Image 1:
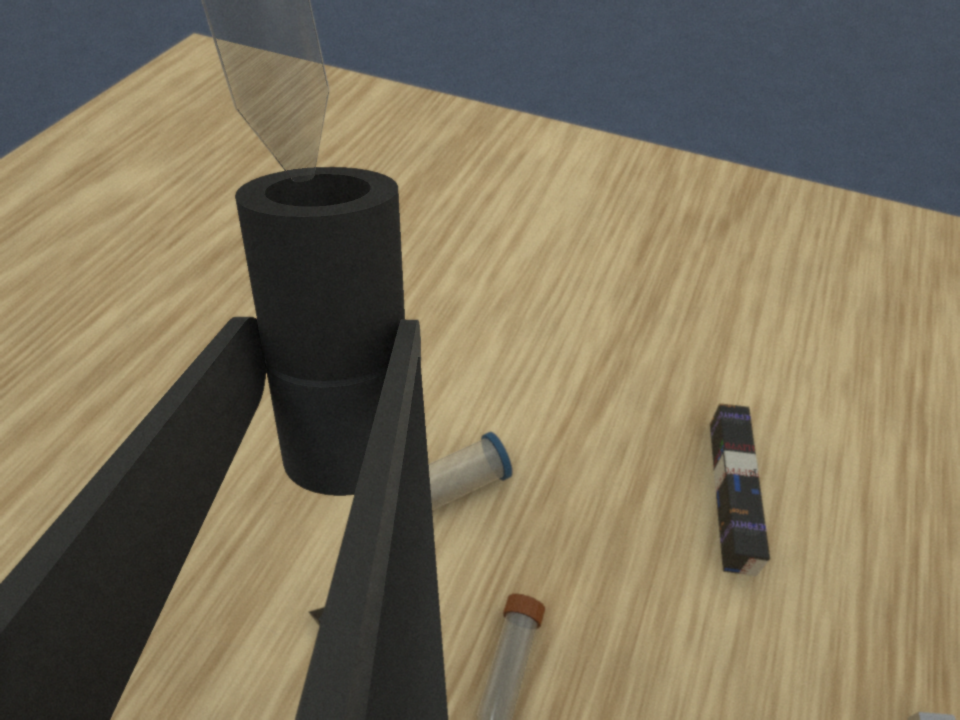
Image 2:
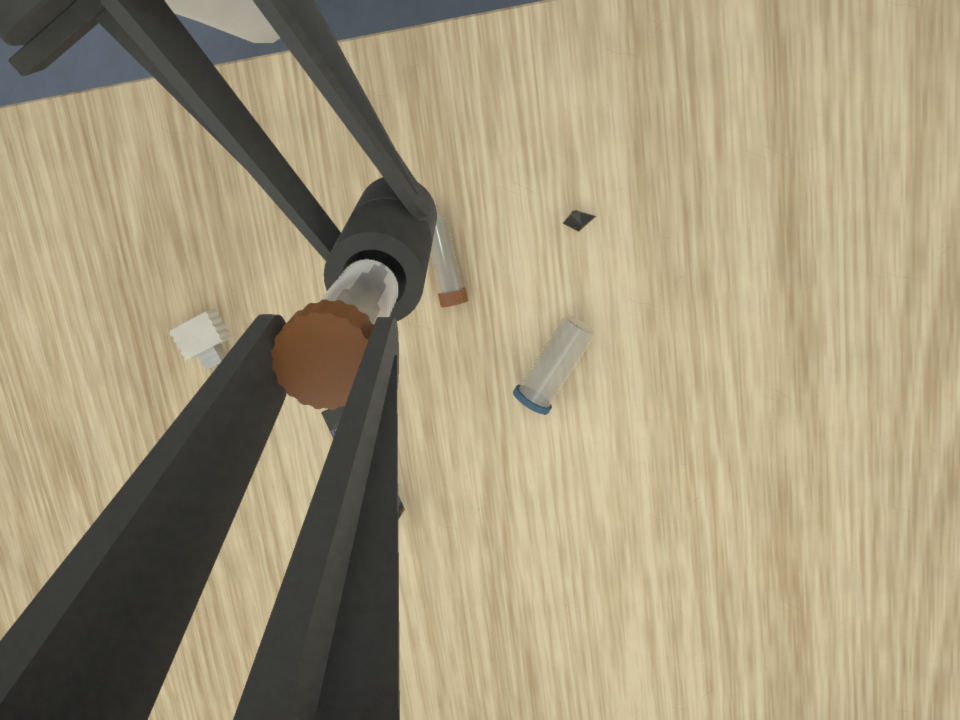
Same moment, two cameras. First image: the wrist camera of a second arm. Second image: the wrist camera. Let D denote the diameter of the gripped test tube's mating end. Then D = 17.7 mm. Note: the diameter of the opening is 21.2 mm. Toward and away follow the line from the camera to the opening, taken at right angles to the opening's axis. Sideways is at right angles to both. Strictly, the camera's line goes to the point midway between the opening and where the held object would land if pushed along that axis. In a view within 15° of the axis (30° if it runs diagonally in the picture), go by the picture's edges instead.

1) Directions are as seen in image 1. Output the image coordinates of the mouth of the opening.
(318, 189)

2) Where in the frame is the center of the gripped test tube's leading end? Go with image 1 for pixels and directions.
(303, 177)

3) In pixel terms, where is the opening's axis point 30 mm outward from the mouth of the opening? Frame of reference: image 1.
(299, 26)

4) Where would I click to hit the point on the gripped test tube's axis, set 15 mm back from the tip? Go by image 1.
(283, 102)

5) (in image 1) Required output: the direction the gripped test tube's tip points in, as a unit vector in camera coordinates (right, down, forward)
[0.08, 0.77, 0.63]

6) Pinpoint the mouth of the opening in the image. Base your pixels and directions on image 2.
(373, 280)

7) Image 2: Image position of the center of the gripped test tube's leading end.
(376, 276)

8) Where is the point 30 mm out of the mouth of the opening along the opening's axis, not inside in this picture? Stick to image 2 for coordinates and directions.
(359, 321)

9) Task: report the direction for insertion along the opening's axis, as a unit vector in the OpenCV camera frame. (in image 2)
[0.01, -0.49, 0.87]

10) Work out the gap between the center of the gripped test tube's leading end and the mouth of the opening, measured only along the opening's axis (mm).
2.8 mm

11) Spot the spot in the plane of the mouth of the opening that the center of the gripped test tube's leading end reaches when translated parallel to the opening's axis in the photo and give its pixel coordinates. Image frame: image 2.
(377, 273)

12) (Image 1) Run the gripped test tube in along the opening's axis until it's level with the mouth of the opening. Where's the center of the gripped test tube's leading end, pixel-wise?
(304, 191)

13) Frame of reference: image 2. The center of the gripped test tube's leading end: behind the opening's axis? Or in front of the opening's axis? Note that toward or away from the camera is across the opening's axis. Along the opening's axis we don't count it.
in front

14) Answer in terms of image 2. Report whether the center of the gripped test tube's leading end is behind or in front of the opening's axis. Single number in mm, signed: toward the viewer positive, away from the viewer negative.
2.8

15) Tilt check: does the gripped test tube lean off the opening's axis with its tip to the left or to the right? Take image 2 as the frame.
right

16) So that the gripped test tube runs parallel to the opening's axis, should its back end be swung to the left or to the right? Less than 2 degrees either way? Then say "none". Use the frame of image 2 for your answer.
right

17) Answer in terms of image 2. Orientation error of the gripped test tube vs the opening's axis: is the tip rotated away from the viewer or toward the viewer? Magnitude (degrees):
away, 9 degrees

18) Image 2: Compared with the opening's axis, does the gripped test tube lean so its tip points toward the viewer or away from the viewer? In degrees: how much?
away, 9 degrees
